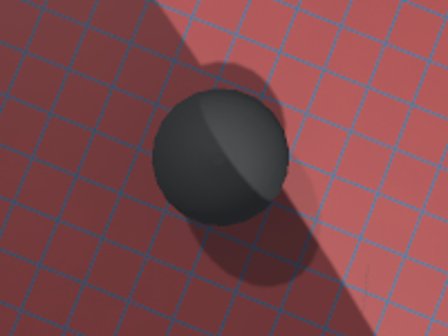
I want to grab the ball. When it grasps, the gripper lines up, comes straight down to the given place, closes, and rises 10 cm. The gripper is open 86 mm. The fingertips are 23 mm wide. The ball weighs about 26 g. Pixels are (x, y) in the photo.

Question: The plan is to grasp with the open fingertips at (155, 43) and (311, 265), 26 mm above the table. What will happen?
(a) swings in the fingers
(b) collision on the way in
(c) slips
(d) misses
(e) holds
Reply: e
